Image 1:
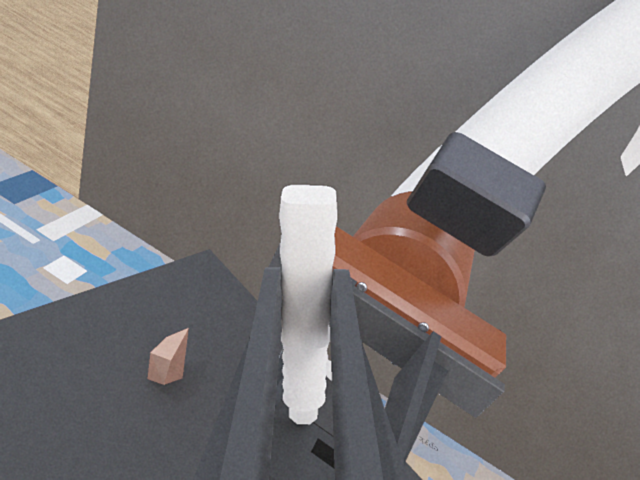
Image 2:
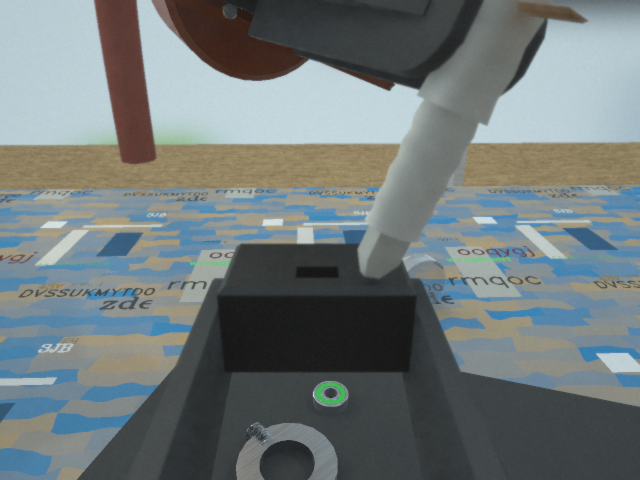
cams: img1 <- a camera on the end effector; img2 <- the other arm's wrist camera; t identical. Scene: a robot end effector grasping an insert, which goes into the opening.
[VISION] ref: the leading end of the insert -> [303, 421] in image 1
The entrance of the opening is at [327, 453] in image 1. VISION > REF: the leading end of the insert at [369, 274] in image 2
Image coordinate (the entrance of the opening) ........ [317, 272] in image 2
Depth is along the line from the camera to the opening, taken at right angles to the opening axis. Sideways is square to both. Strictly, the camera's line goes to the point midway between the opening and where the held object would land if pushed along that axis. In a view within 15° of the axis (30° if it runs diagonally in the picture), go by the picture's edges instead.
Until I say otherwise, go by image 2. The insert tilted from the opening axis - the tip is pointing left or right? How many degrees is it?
22 deg left
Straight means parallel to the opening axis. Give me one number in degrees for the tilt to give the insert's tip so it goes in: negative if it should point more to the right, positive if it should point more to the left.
-22°
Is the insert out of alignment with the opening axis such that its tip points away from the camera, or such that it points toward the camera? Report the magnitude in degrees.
2 deg toward
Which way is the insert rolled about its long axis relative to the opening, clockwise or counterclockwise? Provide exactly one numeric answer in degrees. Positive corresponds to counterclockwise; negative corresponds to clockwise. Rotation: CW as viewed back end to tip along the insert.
23
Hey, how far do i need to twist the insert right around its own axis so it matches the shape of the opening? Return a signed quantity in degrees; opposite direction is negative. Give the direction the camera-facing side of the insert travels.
-23
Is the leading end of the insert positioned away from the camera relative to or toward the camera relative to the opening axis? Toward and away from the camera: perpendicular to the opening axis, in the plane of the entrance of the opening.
toward
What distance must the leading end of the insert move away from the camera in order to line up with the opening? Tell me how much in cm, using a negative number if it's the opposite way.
0.3
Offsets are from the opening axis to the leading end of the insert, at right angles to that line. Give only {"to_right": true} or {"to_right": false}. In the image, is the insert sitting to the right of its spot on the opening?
{"to_right": true}
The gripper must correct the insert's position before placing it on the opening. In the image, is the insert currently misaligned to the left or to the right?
To the right
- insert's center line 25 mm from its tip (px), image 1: [304, 362]
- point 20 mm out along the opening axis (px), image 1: [355, 422]
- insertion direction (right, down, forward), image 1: [-0.37, 0.71, 0.60]
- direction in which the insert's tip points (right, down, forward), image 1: [-0.03, 0.86, 0.52]
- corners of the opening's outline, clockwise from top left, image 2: [296, 266], [338, 266], [339, 277], [295, 277]
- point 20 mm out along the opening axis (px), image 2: [317, 182]
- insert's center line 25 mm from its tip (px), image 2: [424, 164]
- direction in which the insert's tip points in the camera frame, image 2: [-0.37, 0.86, 0.36]
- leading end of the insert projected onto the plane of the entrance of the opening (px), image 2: [369, 280]
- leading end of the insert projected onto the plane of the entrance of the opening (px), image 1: [302, 423]
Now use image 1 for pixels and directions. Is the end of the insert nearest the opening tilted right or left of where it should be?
right
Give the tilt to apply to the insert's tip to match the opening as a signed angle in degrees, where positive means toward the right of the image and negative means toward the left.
-21°
